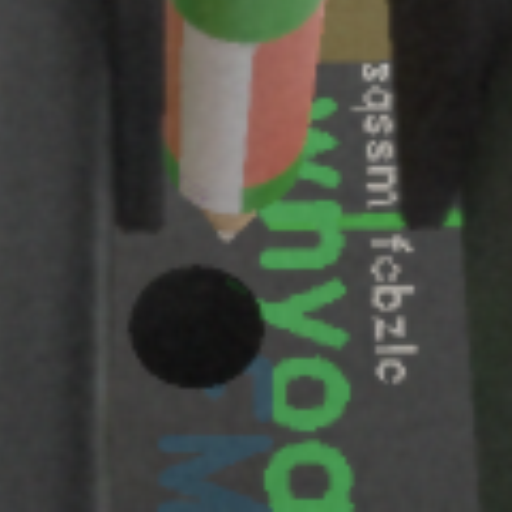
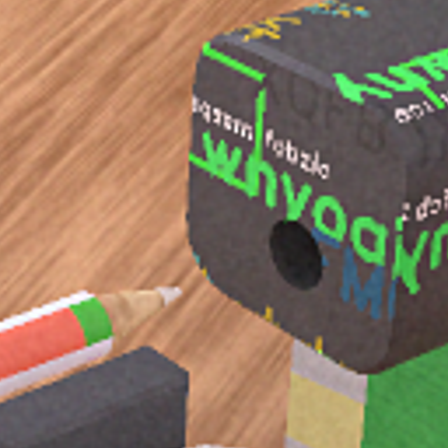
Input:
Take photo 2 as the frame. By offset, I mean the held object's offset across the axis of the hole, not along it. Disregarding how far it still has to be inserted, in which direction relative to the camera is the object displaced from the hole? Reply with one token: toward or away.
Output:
toward
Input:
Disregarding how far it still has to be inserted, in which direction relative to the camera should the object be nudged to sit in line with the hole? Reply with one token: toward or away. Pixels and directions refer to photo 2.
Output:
away
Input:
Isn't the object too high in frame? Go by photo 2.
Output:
Yes
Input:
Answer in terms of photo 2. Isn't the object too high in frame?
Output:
Yes
